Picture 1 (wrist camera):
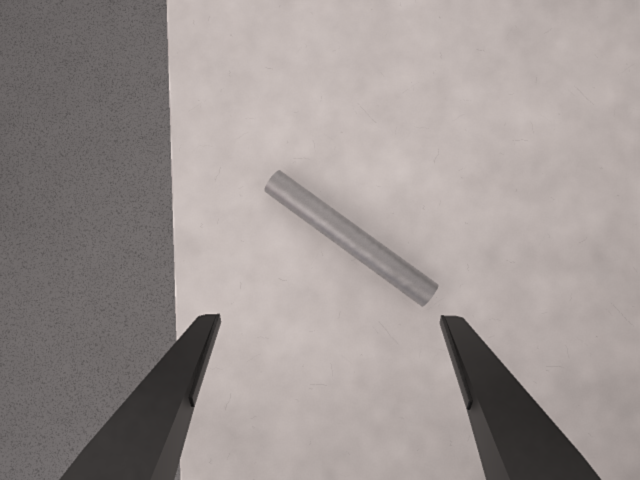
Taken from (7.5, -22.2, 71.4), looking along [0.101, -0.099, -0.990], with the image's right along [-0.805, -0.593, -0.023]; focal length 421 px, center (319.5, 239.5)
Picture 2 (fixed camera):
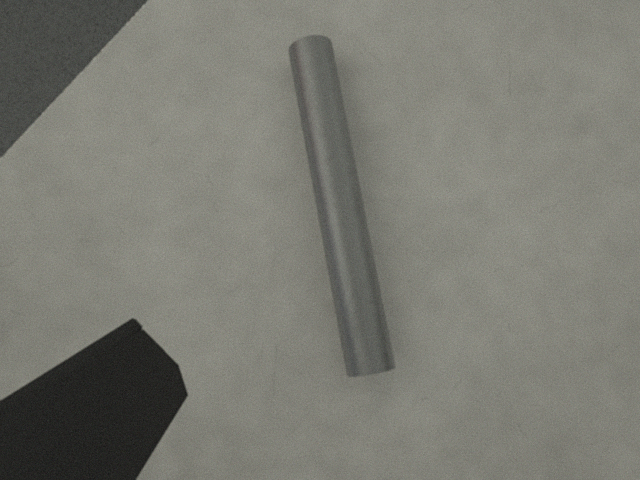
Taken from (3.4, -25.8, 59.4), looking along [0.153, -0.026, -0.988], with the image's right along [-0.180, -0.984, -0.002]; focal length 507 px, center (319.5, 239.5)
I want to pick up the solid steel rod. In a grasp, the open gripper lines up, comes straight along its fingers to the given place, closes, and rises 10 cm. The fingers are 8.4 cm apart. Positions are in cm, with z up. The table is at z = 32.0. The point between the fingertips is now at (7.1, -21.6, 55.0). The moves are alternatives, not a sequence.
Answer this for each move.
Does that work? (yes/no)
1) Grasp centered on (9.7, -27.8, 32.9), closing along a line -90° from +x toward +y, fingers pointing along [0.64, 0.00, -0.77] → yes
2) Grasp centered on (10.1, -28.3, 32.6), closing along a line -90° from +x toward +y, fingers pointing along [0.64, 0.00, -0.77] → yes
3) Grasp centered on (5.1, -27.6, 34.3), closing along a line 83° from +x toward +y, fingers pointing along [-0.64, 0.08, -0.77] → no
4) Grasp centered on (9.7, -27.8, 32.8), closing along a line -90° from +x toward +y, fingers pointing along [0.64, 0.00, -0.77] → yes
